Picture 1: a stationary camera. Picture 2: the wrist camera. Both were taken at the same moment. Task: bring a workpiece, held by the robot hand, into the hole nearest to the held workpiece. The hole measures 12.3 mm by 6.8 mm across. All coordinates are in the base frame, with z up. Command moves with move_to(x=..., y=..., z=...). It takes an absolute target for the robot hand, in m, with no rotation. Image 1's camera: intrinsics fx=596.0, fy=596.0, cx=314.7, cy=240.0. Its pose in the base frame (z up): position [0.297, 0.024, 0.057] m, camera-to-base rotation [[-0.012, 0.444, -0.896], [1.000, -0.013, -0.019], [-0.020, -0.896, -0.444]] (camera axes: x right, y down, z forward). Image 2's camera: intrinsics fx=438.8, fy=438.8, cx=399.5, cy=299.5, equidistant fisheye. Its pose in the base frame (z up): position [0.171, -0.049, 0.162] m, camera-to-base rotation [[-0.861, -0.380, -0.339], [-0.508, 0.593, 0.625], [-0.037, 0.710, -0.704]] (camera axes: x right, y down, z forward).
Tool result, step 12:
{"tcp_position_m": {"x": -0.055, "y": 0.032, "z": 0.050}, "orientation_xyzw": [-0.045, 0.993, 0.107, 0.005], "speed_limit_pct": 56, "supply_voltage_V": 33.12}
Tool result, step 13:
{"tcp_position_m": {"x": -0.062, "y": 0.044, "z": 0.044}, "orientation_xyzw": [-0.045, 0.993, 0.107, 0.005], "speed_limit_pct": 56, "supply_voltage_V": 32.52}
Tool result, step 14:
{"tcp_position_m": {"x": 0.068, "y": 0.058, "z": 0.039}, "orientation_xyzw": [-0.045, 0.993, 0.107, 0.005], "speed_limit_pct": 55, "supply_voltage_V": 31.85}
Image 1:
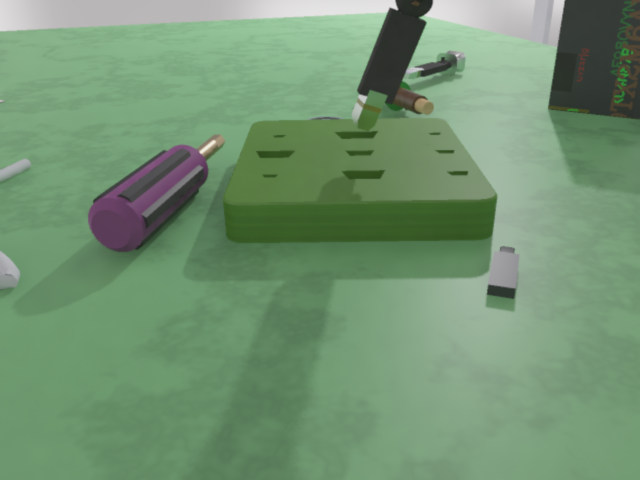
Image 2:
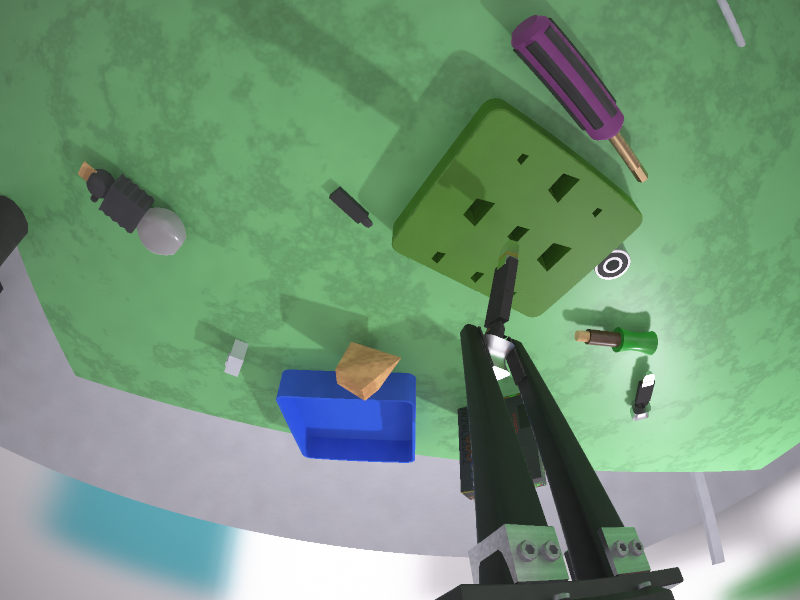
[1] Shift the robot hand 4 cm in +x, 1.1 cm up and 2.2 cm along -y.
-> move_to(x=0.108, y=0.036, z=0.050)
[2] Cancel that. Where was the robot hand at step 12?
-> {"x": -0.055, "y": 0.032, "z": 0.050}
